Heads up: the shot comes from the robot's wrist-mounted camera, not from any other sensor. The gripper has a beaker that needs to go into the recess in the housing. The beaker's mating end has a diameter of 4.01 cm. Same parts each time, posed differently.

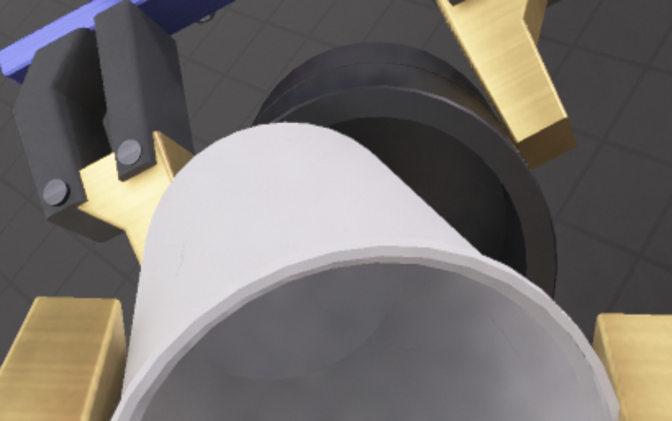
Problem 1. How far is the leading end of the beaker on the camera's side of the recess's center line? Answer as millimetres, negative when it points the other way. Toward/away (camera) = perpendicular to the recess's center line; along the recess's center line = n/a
2.7
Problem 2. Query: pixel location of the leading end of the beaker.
[280, 254]
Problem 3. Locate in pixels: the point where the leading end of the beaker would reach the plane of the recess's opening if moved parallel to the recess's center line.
[285, 235]
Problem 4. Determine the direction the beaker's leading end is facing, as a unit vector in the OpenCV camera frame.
[-0.19, -0.12, 0.98]

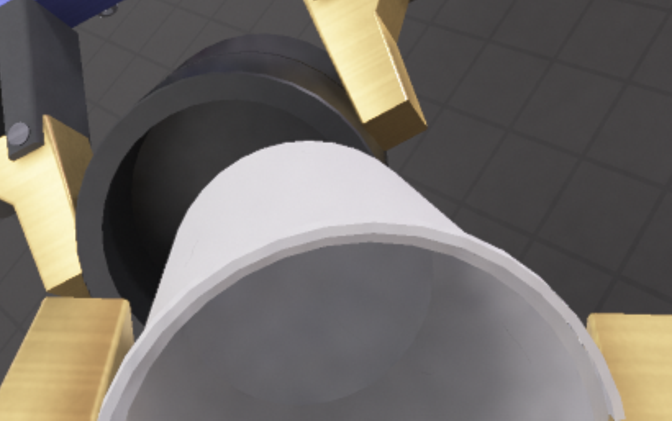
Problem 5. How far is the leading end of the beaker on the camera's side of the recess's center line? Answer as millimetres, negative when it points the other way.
4.9
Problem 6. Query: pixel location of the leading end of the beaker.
[305, 275]
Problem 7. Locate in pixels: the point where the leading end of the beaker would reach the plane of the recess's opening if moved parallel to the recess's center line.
[313, 225]
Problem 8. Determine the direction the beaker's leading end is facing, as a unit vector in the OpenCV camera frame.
[-0.11, -0.03, 0.99]

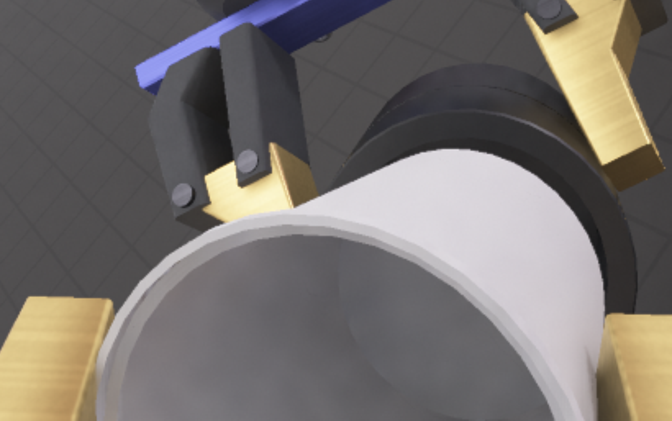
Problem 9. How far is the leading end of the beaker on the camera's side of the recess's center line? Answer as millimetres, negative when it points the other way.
6.4
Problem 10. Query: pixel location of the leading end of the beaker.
[463, 286]
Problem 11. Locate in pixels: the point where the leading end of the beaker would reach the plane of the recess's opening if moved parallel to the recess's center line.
[470, 234]
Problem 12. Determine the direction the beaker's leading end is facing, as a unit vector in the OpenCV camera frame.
[0.35, -0.01, 0.94]

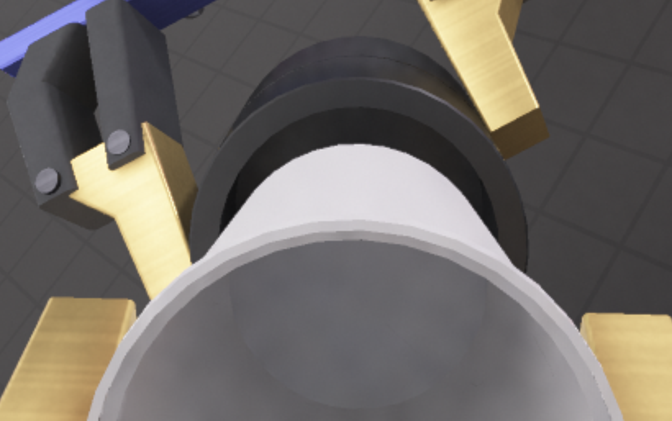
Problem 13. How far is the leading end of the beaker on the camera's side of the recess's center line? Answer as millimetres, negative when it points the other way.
0.0
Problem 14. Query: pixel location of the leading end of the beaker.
[357, 278]
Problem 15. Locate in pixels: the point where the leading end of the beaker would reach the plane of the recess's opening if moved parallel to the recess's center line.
[358, 246]
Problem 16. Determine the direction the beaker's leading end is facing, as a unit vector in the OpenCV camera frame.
[0.04, -0.02, 1.00]

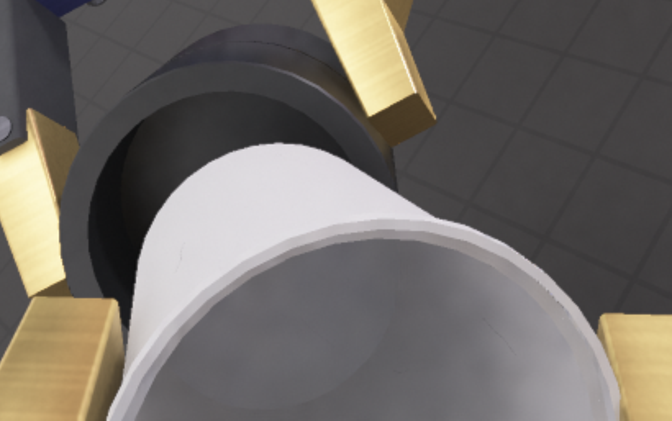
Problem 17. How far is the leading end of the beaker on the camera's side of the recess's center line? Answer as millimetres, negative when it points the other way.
0.0
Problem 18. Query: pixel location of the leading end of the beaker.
[273, 278]
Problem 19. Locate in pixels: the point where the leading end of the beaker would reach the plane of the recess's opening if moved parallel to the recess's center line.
[280, 250]
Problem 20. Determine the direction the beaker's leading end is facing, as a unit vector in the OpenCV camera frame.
[-0.21, -0.03, 0.98]

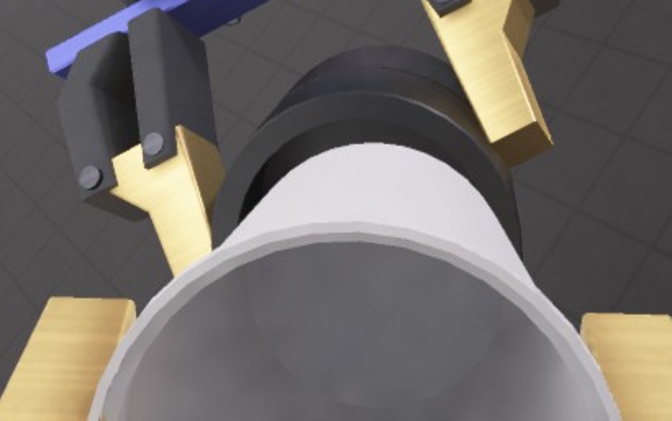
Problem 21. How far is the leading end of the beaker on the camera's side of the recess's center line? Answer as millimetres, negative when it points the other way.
6.3
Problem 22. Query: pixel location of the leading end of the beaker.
[375, 277]
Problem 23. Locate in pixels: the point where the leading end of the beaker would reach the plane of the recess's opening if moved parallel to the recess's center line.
[388, 217]
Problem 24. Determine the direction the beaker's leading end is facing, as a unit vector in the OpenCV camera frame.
[0.08, -0.03, 1.00]

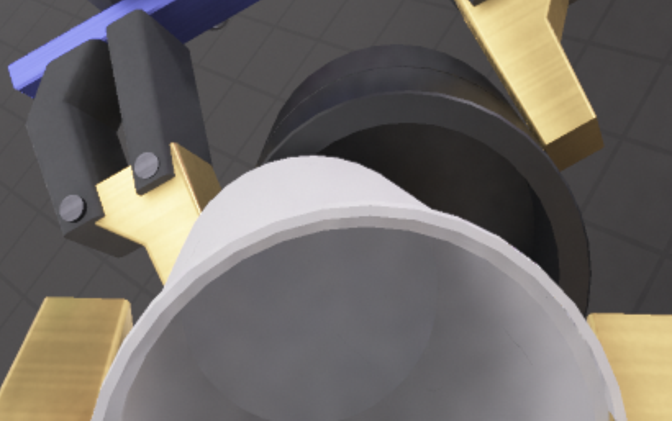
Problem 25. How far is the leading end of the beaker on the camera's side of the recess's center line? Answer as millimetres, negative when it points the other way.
-1.7
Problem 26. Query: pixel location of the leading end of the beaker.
[309, 292]
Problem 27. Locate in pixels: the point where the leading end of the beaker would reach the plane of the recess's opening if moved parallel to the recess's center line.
[311, 281]
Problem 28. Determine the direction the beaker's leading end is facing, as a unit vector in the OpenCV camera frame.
[-0.10, 0.03, 0.99]
